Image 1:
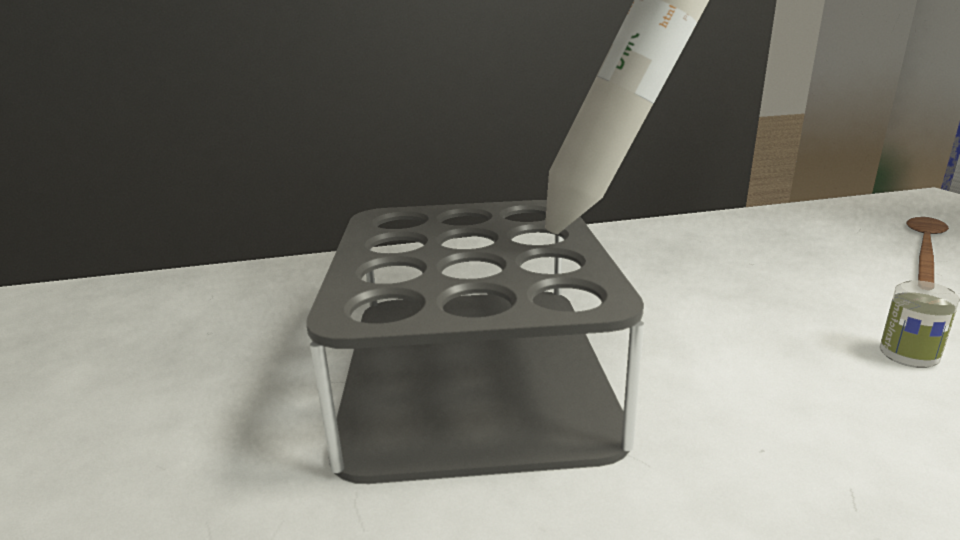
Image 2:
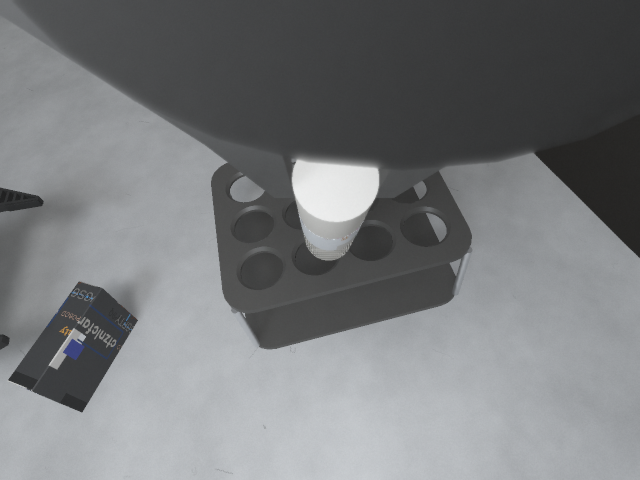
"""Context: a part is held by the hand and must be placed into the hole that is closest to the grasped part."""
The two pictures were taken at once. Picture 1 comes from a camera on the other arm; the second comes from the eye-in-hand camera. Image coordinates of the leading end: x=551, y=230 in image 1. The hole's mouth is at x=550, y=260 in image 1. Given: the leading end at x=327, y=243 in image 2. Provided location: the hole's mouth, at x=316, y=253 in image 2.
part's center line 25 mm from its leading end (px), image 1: x=577, y=181
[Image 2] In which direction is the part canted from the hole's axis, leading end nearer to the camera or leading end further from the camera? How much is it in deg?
26.4° further
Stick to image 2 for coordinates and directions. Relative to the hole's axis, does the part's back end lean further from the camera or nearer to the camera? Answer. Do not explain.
nearer
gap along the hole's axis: 11 mm
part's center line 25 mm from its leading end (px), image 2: x=328, y=236
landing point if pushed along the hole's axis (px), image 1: x=551, y=253
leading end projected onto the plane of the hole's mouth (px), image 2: x=329, y=252
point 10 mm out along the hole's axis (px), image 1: x=550, y=239
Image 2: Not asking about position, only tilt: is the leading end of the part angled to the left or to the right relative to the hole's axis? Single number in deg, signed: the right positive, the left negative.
-1.7
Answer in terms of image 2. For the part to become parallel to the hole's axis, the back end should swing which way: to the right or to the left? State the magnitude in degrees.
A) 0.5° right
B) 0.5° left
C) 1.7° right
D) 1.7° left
D
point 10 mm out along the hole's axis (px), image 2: x=314, y=244
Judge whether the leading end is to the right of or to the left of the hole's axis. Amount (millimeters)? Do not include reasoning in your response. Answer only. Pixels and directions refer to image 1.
0 mm
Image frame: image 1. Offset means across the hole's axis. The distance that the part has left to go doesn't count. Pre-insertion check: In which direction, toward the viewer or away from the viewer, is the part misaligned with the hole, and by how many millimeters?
Away from the viewer, 8 mm
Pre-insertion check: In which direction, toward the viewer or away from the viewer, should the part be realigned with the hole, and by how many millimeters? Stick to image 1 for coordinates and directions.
Toward the viewer, 8 mm
